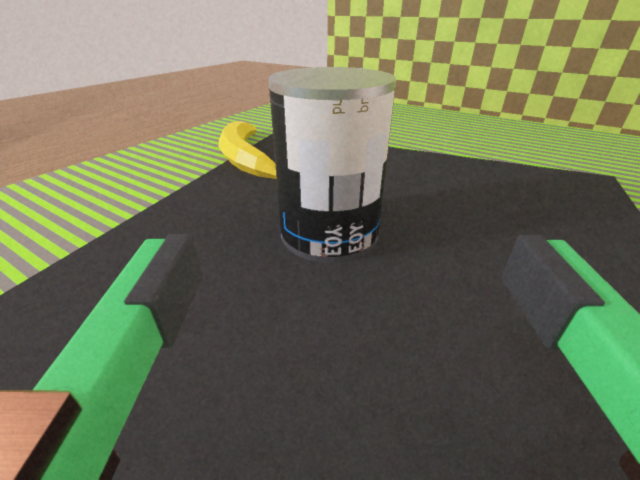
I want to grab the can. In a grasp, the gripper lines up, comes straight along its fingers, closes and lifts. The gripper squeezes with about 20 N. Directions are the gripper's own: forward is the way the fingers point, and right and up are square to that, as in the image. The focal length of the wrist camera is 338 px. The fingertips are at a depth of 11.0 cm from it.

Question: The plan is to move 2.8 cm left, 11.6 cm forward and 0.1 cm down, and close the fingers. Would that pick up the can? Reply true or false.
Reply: false

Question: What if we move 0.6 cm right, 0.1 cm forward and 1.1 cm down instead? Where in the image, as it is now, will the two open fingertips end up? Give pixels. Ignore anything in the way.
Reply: [221, 281] and [513, 282]

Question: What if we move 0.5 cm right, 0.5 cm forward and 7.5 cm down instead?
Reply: [245, 379] and [463, 380]

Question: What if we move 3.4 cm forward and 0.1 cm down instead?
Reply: [223, 207] and [469, 208]

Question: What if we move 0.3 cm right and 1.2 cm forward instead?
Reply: [215, 236] and [500, 237]
